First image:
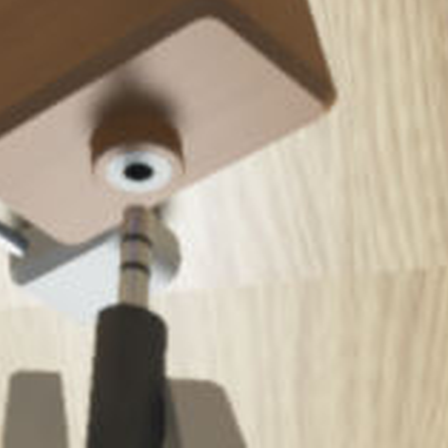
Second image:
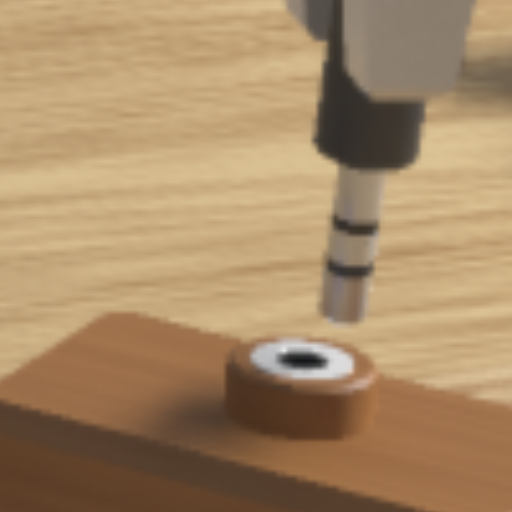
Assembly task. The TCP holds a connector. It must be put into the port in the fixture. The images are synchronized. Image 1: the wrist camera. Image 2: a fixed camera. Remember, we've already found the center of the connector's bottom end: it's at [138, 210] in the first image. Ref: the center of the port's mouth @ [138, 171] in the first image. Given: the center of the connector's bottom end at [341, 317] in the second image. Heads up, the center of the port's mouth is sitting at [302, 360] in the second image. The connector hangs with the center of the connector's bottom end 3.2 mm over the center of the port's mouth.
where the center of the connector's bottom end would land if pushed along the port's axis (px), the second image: [338, 359]
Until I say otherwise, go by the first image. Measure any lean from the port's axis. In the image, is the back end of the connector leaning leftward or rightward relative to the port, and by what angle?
Leftward, 8.3°
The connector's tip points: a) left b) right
b
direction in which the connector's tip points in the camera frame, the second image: [-0.09, 0.92, 0.37]
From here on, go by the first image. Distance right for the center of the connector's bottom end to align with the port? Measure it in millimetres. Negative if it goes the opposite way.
0.5
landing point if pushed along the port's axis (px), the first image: [135, 186]
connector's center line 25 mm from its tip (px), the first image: [125, 430]
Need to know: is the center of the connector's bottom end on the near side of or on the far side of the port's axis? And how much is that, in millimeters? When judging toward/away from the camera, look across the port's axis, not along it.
far side, 2.7 mm
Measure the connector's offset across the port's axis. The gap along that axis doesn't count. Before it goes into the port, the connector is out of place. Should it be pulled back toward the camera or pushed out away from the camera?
Pulled back
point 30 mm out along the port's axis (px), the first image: [168, 440]
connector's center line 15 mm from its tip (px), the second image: [367, 134]
